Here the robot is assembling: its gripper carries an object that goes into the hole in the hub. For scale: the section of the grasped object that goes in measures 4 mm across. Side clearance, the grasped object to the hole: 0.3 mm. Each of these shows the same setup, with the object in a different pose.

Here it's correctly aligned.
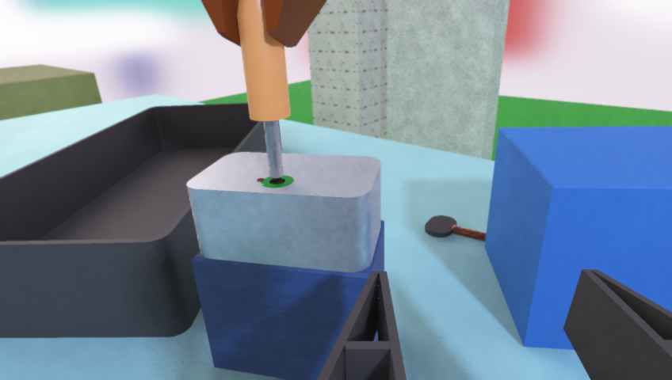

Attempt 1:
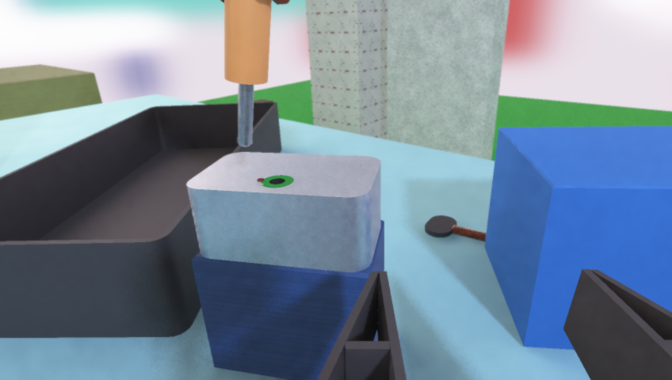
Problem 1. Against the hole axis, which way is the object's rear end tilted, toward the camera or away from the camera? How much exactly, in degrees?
Toward, 5°
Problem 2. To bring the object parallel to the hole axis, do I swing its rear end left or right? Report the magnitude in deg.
Left, 9°
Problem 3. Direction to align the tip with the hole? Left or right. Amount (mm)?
Right, 8 mm
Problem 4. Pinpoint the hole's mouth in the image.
(277, 181)
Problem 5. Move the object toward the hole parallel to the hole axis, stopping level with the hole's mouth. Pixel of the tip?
(250, 183)
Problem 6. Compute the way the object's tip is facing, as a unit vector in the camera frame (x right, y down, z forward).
[-0.12, 0.89, 0.44]

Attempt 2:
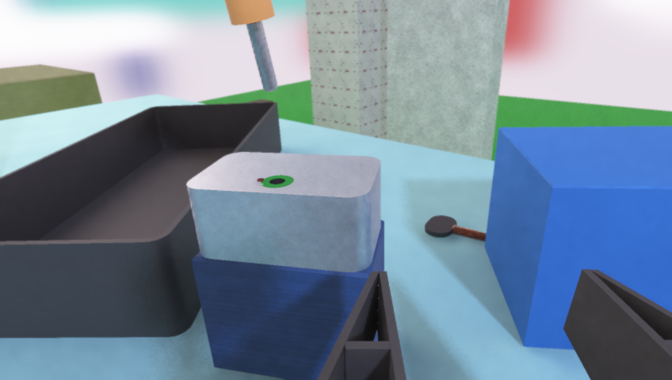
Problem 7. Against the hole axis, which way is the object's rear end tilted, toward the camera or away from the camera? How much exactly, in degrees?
Toward, 7°
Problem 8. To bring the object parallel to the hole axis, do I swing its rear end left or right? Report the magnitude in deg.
Right, 8°
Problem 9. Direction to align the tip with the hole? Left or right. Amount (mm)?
Left, 1 mm
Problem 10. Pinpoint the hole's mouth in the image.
(277, 181)
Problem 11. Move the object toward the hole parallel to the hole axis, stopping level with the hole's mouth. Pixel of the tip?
(280, 178)
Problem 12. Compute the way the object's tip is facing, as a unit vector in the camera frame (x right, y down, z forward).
[0.17, 0.84, 0.52]

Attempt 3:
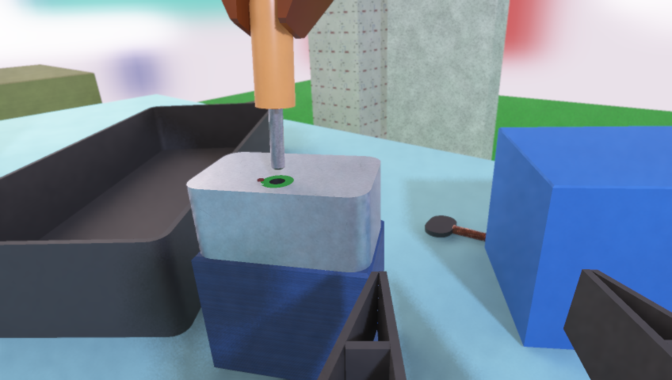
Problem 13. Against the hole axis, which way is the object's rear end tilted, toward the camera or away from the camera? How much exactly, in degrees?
Away, 3°
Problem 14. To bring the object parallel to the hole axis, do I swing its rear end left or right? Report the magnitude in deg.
Left, 3°
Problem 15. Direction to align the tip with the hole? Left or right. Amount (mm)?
Left, 1 mm
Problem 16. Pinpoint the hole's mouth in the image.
(277, 181)
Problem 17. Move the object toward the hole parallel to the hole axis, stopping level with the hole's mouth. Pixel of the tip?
(279, 179)
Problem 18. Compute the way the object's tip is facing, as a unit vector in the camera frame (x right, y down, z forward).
[0.00, 0.94, 0.33]

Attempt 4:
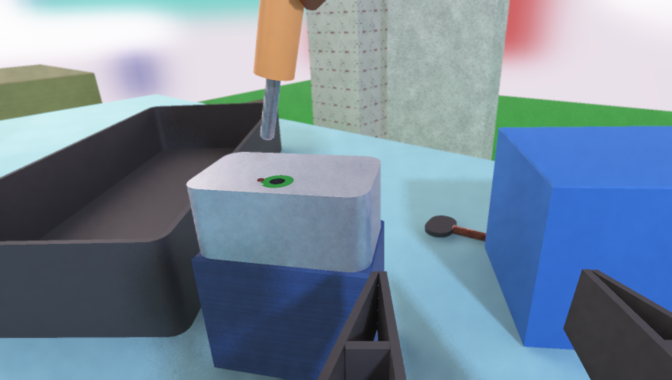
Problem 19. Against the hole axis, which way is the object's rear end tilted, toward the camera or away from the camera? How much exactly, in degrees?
Toward, 6°
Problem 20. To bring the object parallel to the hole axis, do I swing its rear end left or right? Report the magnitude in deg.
Left, 12°
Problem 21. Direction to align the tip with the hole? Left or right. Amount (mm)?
Right, 2 mm
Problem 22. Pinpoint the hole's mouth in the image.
(277, 181)
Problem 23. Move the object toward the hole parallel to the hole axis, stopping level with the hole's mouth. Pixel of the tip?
(271, 177)
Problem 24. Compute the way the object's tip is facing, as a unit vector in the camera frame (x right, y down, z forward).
[-0.18, 0.88, 0.44]

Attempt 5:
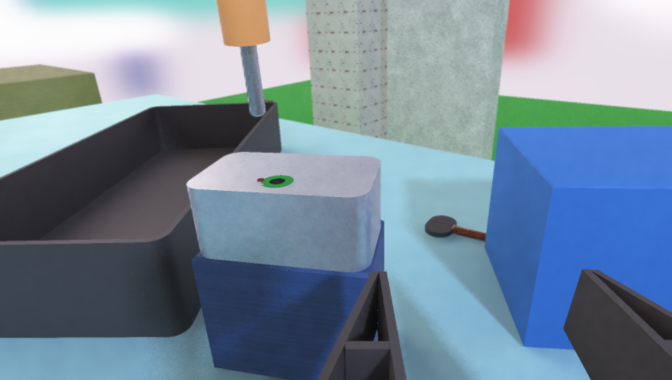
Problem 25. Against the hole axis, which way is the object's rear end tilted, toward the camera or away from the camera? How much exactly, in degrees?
Toward, 6°
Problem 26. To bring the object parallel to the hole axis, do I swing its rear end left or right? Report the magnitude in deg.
Right, 2°
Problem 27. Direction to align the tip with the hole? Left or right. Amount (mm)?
Right, 3 mm
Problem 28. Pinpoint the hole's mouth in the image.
(277, 181)
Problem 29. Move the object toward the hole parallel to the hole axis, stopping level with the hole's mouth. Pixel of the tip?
(267, 189)
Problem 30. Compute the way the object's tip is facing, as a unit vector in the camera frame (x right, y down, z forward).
[0.05, 0.87, 0.50]

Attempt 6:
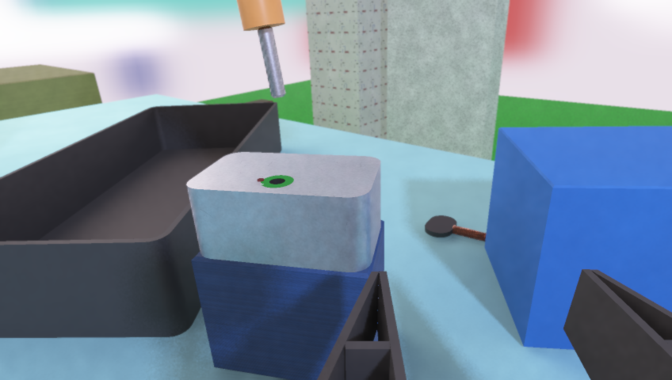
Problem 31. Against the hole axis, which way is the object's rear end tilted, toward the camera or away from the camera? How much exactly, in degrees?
Away, 6°
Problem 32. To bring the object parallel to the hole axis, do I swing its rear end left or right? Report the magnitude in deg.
Right, 6°
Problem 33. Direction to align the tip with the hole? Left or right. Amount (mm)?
Left, 3 mm
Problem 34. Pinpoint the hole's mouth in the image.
(277, 181)
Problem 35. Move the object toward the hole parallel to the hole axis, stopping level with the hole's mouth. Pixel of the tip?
(286, 177)
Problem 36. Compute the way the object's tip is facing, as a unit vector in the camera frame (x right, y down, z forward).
[0.17, 0.94, 0.31]
